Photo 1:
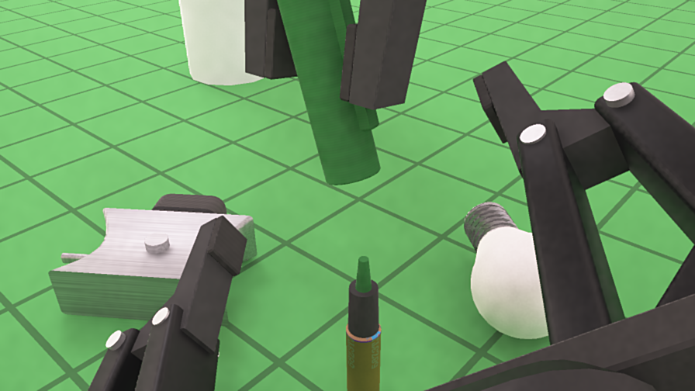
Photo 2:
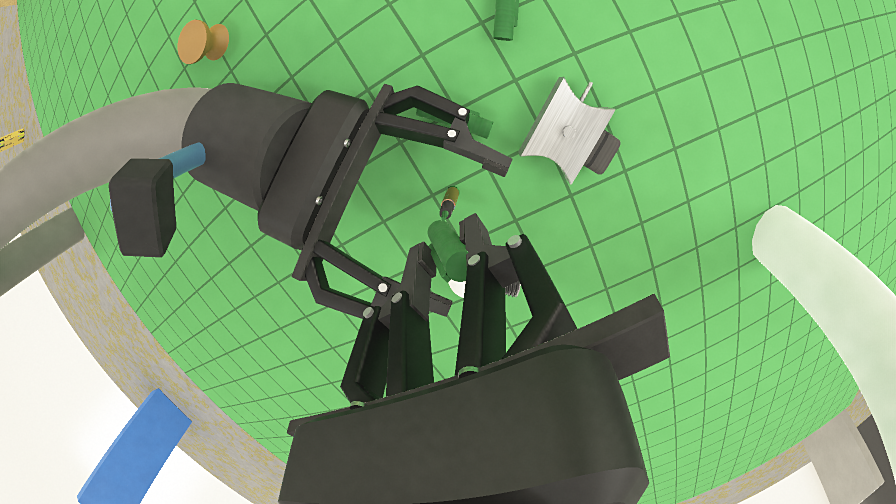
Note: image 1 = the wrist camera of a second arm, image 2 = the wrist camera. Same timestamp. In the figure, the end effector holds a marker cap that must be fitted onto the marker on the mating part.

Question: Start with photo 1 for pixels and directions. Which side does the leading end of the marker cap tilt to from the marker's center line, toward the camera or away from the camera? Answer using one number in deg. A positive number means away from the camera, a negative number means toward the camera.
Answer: -15
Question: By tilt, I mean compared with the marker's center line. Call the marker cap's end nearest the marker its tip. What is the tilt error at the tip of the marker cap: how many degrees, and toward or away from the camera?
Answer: 15° toward the camera
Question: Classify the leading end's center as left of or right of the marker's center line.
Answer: left
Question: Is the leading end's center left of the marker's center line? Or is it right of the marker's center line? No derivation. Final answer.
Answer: left
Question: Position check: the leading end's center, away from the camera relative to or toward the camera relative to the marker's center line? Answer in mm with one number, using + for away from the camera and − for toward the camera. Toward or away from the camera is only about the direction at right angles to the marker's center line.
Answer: 0
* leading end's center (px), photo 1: [353, 175]
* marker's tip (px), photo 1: [363, 259]
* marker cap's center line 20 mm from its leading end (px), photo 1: [330, 85]
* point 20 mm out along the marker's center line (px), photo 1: [363, 185]
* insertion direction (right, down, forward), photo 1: [0.01, 0.86, 0.52]
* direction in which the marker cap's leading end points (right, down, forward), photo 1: [0.24, 0.93, 0.27]
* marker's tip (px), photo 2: [443, 219]
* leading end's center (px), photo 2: [439, 231]
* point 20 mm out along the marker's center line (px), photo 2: [438, 233]
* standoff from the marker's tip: 22 mm
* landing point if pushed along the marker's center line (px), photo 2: [445, 215]
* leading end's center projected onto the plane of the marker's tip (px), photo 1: [354, 258]
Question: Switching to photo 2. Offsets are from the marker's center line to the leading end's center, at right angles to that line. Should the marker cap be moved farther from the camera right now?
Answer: Yes
